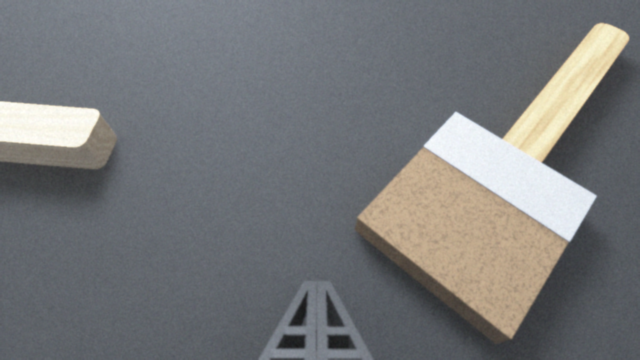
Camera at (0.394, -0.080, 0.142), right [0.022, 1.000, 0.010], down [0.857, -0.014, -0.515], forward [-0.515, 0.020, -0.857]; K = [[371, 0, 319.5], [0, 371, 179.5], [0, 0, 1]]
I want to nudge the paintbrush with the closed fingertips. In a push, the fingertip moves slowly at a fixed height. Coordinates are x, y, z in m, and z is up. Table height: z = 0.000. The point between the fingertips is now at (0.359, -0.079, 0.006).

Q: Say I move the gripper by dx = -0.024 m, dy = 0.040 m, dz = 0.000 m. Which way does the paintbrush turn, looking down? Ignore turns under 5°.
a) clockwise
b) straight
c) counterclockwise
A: b

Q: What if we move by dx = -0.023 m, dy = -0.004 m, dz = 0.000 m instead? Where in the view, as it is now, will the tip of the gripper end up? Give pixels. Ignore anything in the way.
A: (305, 231)

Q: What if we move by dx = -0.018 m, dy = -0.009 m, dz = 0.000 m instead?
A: (291, 243)
